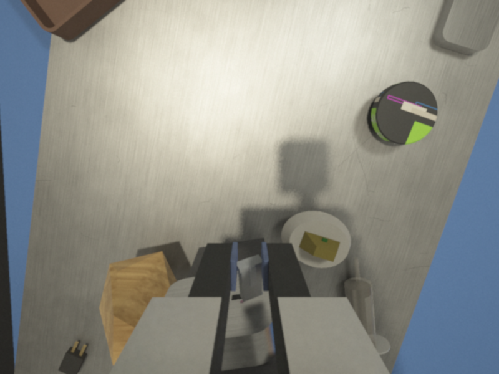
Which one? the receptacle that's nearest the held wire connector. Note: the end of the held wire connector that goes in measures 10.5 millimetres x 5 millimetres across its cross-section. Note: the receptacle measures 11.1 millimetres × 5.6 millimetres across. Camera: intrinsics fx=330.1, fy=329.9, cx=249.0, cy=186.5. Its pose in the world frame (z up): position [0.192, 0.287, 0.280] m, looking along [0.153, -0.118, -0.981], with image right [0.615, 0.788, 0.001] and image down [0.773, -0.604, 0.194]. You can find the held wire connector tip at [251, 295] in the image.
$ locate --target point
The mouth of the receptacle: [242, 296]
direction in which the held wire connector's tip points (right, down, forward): [0.04, 0.85, 0.52]
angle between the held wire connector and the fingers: 69.2°
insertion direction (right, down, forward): [0.16, 0.97, 0.19]
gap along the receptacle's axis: 2.7 mm
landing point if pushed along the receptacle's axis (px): [252, 300]

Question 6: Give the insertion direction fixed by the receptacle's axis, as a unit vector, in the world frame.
[0.87, -0.48, 0.00]

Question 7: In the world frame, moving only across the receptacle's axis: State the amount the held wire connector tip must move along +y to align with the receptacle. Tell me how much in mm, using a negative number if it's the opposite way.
-4.5

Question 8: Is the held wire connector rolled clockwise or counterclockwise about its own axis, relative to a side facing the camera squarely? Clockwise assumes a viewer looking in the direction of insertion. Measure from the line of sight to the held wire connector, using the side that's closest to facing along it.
counterclockwise

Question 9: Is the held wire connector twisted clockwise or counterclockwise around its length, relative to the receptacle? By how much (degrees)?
counterclockwise, 21.7°

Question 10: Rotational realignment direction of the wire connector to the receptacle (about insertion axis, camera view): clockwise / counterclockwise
clockwise

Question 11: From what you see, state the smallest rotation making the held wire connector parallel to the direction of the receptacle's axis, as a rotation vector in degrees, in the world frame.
[-10, -18, 6]

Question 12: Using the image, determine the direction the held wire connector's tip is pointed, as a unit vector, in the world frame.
[0.77, -0.54, -0.34]

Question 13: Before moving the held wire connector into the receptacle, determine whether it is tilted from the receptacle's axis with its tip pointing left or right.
left

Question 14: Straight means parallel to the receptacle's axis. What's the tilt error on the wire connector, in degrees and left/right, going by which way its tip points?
4.1° left

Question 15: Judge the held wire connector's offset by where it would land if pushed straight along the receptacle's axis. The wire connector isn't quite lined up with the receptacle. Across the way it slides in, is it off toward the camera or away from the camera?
toward

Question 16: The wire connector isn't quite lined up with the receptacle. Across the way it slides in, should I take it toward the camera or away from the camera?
away

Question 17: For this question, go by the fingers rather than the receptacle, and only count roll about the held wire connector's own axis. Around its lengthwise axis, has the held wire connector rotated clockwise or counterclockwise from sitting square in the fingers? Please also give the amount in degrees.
counterclockwise, 23.8°

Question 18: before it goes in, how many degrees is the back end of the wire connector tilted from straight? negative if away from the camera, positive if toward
+20.7°
